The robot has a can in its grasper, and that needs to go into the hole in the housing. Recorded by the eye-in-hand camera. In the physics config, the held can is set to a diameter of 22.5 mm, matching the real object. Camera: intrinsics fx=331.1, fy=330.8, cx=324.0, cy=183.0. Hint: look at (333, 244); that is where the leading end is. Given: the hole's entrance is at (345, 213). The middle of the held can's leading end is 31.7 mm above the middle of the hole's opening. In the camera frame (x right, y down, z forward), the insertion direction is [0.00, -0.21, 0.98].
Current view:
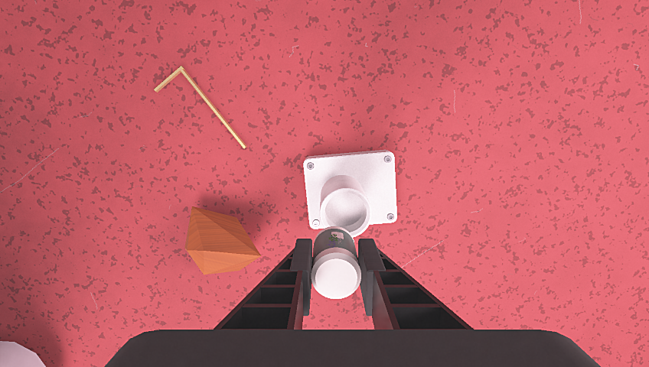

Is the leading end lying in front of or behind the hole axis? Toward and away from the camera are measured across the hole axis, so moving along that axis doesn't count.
behind

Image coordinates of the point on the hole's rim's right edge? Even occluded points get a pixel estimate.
(366, 210)

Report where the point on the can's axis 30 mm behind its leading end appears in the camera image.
(335, 268)

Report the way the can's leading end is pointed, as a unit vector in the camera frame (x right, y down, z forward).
[0.00, -0.21, 0.98]

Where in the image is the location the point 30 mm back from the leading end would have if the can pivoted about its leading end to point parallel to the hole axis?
(335, 268)

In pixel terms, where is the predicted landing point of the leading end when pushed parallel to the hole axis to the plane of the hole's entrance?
(332, 225)
